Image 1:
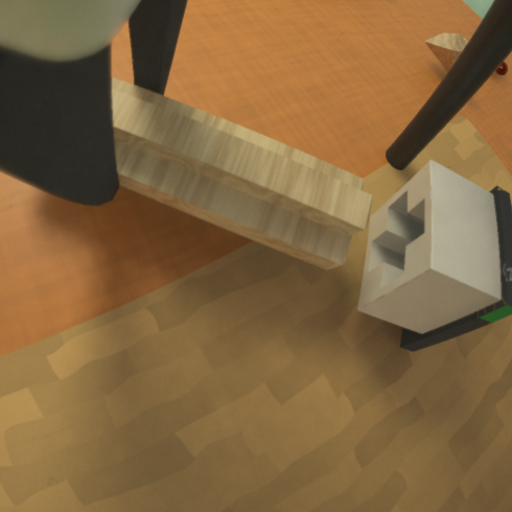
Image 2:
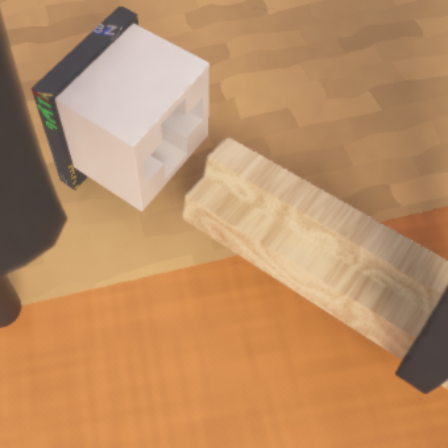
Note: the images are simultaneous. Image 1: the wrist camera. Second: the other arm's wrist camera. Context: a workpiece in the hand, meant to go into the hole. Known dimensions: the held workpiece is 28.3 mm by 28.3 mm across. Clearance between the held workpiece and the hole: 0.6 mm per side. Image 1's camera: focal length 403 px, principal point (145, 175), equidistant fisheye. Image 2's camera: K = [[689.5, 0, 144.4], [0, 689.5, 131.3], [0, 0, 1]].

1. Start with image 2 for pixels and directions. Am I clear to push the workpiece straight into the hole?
No. Turn the workpiece 13° counterclockwise, as seen from its rear end. Move the workpiece 5 mm toward the top of the picture and 5 mm to the near side. Then guide it straight in.
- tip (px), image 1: (348, 225)
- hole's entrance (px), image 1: (395, 237)
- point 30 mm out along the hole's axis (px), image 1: (311, 201)
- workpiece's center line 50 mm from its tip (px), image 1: (200, 163)
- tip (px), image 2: (209, 178)
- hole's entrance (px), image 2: (175, 140)
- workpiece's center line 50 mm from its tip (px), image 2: (360, 269)
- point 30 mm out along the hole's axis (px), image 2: (259, 190)
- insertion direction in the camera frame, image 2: [-0.79, -0.47, 0.40]
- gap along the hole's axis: 14 mm
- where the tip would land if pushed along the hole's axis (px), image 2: (172, 155)
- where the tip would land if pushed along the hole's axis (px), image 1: (384, 241)
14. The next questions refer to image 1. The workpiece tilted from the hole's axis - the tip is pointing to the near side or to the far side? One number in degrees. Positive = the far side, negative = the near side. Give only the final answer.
0
